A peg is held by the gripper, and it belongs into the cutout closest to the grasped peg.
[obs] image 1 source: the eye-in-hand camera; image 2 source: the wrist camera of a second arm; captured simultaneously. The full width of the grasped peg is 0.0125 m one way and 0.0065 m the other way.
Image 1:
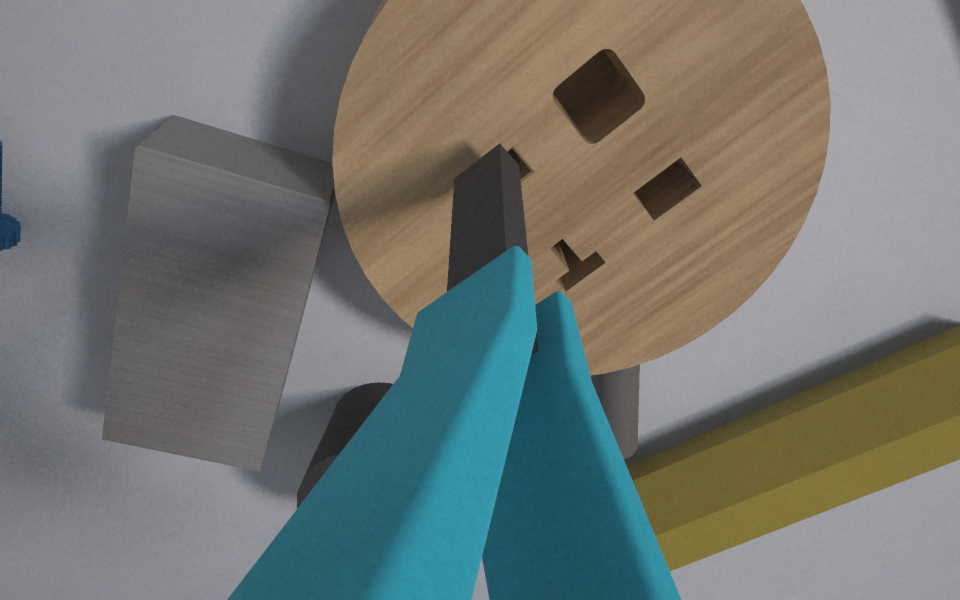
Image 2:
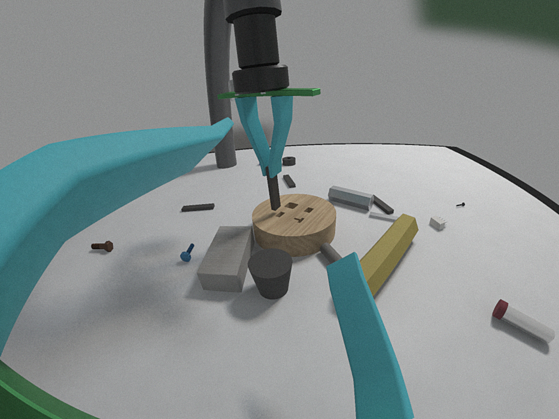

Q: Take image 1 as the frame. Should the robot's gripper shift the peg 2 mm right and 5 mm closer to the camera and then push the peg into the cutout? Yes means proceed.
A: No. That move goes the wrong way. Swing the peg's tail end 5° right and 5° closer to the camera, pivoting on its tip. Shift the peg 2 mm right and 5 mm farther from the camera. Then guide it straight in.
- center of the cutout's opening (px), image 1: (499,178)
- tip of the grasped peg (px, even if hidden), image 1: (486,170)
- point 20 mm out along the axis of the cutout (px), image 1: (507,213)
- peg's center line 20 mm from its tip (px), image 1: (487,216)
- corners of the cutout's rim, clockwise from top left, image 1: (466,185), (512,148), (531,171), (486,207)
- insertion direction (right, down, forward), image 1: [-0.06, -0.50, 0.86]
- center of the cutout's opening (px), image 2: (280,214)
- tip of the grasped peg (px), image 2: (276,208)
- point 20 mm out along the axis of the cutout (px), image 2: (278,200)
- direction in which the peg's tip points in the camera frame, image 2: [0.08, 0.82, 0.57]
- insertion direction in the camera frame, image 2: [0.06, 0.88, 0.47]
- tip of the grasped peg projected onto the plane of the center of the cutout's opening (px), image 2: (276,213)
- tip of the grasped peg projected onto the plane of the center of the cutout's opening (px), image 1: (484,159)
